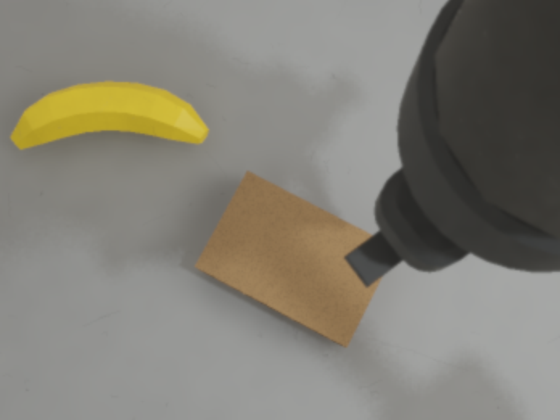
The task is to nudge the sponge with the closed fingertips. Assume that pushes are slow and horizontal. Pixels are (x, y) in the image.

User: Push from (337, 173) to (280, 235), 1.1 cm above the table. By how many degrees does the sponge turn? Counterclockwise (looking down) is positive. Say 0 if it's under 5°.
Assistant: 23
